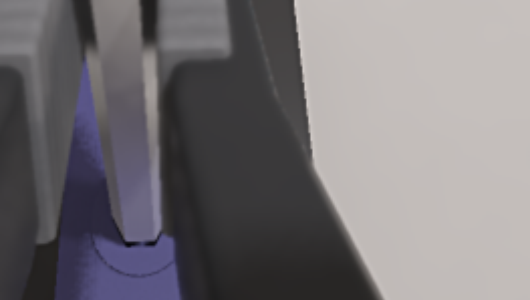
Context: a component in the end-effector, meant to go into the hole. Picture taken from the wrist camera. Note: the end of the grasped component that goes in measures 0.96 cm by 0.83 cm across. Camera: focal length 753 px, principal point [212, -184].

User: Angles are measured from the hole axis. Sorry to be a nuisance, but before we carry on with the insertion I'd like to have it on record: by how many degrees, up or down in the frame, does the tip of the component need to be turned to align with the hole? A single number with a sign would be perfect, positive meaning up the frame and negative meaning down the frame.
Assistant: +7°
